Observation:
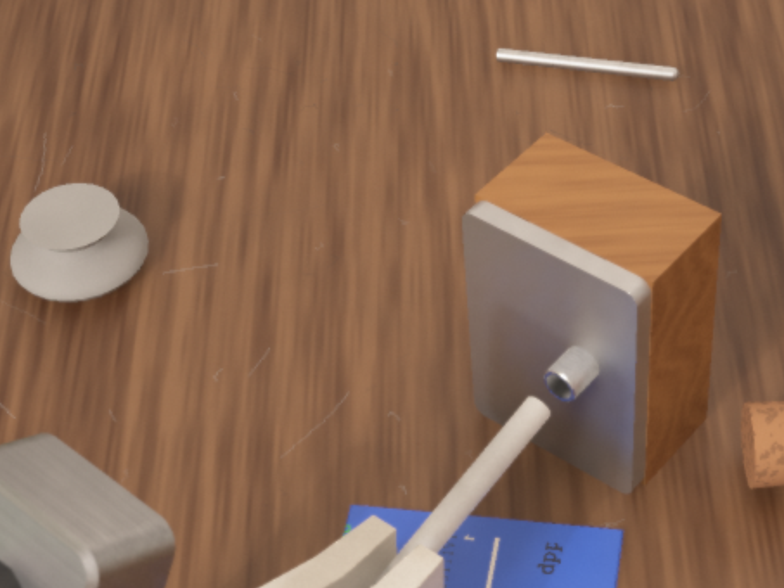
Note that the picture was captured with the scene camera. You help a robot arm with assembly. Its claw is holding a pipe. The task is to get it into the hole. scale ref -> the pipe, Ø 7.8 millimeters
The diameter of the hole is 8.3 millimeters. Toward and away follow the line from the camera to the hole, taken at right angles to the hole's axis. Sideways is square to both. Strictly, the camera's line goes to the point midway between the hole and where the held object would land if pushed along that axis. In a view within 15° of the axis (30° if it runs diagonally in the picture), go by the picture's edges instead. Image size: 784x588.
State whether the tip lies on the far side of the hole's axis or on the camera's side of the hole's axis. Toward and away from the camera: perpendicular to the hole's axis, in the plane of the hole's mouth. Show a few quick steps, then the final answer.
Tip at [539, 406], hole at [558, 386]
Gap along the axis ≈ 7.7 mm
Pushed straight in, it lands at [556, 389]
Its miss has a component of 3.6 px away from the camera
Scale that way ≈ 1.98 px/mm
Offset = 3.6 / 1.98 = 1.8 mm
Answer: Far side

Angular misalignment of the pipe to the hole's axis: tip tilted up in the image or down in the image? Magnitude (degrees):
Up, 5°

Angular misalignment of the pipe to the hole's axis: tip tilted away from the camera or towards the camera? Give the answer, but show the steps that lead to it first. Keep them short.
If it were straight, the pipe would be seen about 58° from end-on
It's seen about 68° from end-on
Its rear end leans 68 - 58 = 10° away from the camera, so its tip points towards the camera
Answer: Towards

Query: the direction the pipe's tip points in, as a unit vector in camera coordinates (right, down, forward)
[0.60, -0.71, 0.37]

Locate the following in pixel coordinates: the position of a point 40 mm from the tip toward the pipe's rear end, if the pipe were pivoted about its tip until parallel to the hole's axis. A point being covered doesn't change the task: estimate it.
[445, 499]

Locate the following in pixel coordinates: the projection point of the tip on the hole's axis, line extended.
[541, 403]

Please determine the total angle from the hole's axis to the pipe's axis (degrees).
11°
